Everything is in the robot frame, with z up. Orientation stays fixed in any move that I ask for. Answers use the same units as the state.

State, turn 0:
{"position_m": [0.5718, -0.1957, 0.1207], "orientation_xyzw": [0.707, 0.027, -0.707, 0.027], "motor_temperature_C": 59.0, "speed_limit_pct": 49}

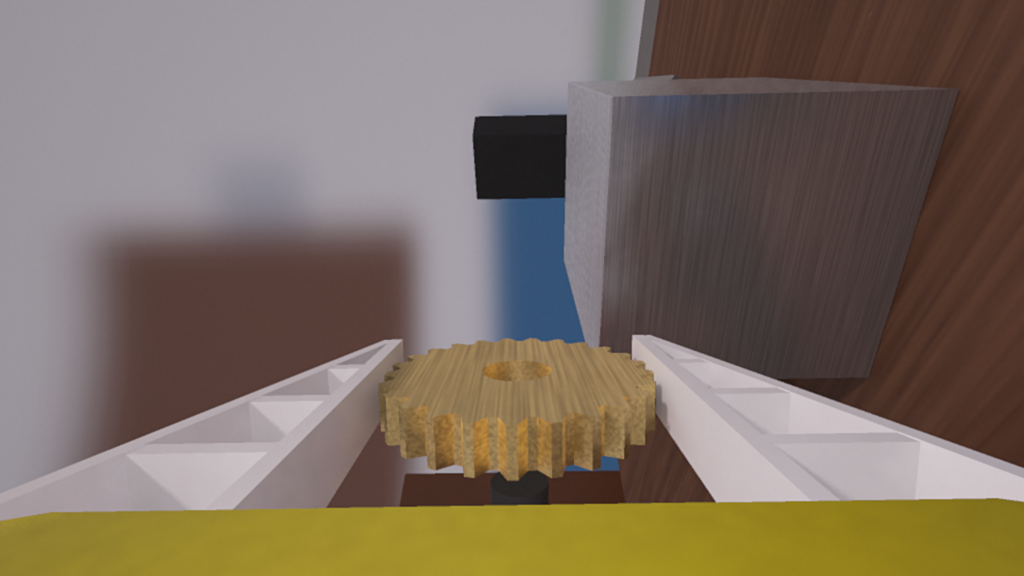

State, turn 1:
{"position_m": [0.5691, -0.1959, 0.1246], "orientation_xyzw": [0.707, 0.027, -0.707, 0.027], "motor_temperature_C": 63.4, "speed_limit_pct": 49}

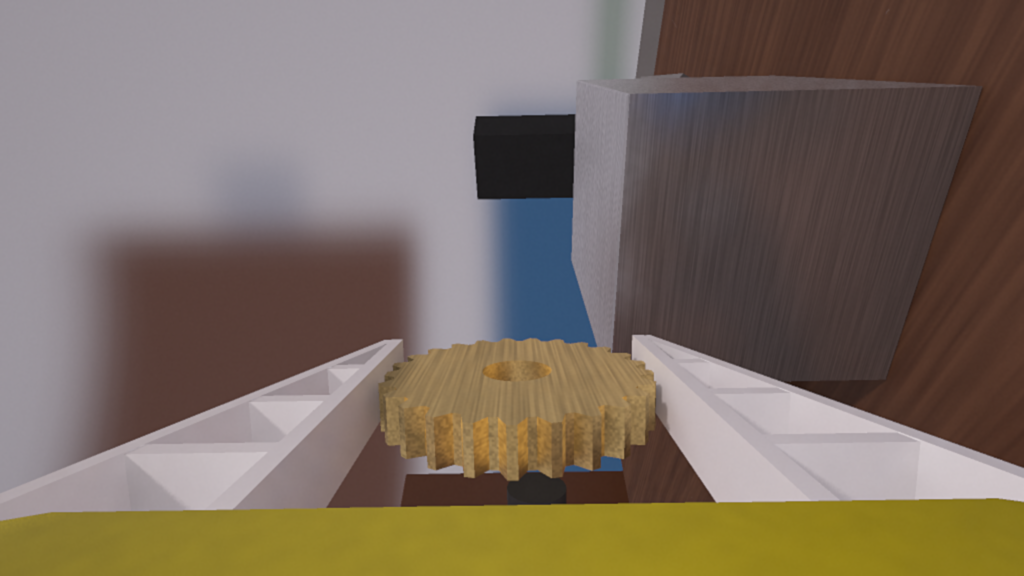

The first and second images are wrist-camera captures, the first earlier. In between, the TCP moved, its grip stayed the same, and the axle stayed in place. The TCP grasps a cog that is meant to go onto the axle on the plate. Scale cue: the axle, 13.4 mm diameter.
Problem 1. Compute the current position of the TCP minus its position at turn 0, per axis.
[-0.0027, -0.0002, 0.0039]
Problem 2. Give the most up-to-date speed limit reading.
49%
